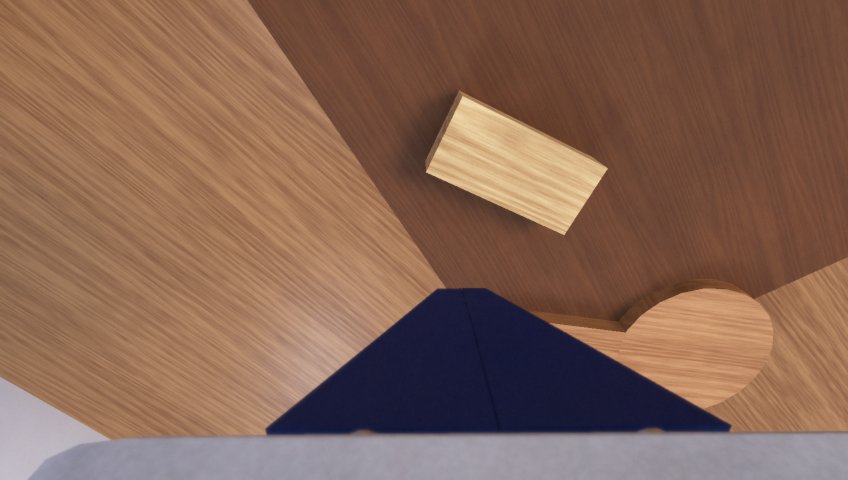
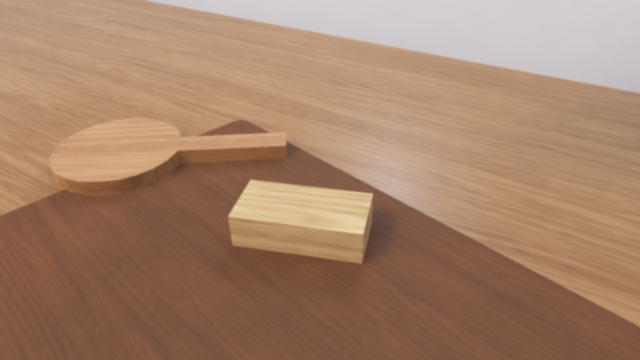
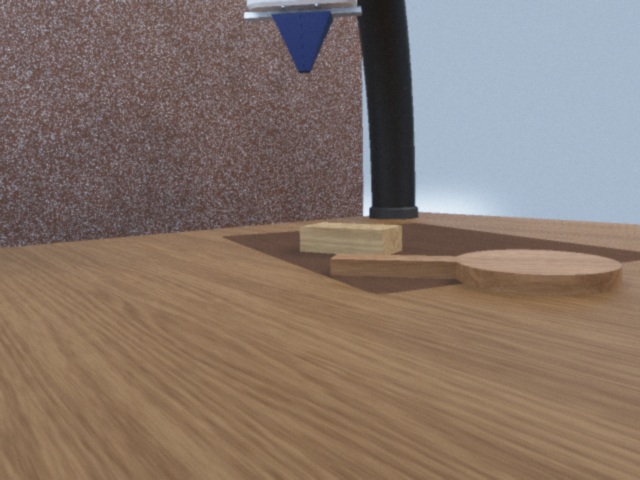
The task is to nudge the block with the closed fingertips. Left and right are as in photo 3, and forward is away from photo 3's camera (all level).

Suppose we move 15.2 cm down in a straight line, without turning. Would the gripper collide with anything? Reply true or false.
false
